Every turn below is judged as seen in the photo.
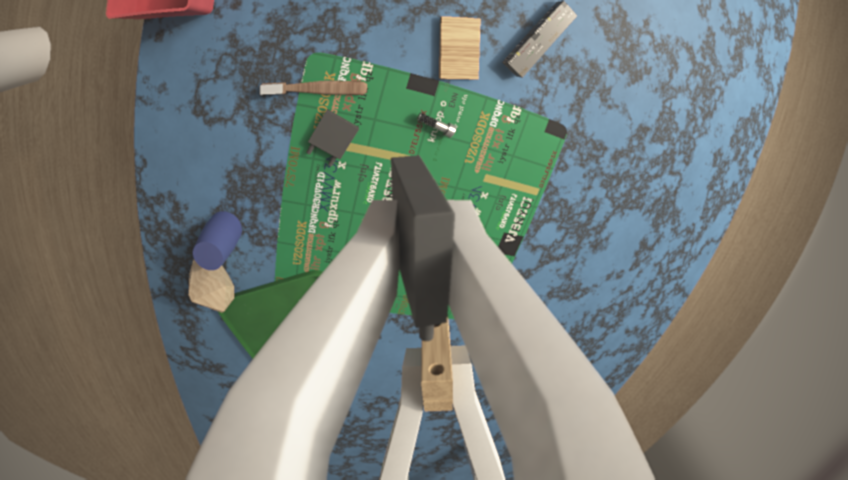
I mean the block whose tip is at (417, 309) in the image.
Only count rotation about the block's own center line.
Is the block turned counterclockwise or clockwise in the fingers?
counterclockwise

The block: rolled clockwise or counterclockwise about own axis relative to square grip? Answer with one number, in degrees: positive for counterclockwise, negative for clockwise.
+12.7
